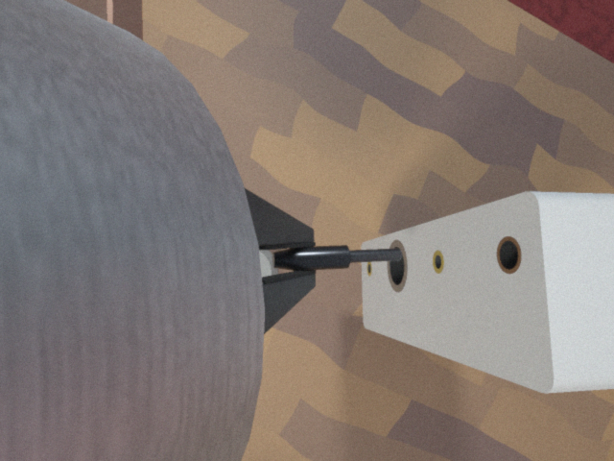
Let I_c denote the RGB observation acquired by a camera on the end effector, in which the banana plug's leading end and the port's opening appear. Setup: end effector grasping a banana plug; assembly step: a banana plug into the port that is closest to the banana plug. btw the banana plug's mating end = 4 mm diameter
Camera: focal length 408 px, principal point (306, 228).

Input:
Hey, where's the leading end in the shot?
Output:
(400, 254)
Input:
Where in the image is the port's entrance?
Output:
(438, 261)
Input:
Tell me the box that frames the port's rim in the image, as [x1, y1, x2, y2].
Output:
[434, 254, 441, 268]
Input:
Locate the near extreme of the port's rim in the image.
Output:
(441, 261)
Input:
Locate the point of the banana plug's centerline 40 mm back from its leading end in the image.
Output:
(276, 259)
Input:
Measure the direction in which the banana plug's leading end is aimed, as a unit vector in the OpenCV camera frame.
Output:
[0.98, -0.03, 0.21]
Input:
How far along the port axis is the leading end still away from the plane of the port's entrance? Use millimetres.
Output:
10 mm
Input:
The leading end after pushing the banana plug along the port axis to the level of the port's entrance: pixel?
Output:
(430, 254)
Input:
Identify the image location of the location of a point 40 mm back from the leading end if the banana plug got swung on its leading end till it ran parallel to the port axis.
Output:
(275, 254)
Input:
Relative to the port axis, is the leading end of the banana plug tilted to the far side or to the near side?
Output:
far side
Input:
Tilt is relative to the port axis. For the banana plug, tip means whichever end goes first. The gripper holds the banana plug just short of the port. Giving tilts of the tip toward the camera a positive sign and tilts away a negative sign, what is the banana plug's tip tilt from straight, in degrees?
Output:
-2.4°
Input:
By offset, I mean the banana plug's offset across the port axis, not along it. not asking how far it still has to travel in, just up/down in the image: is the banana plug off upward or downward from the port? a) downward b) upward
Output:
b
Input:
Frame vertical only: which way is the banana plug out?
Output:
Toward the top
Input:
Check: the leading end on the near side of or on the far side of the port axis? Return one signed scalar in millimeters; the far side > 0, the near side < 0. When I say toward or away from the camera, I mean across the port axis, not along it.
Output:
5
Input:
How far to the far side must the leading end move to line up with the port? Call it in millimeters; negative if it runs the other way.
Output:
-5
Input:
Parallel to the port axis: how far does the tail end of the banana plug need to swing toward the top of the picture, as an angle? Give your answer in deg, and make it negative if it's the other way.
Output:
2.4
